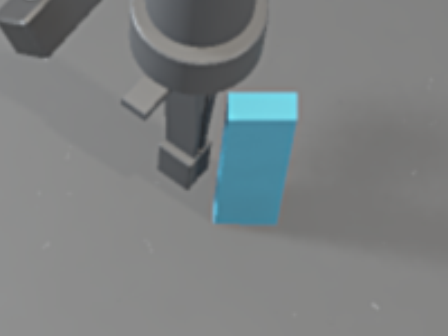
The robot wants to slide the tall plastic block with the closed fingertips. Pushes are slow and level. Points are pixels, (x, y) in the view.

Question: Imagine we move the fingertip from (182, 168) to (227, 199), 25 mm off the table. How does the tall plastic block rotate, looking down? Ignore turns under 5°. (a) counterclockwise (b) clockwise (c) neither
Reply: a
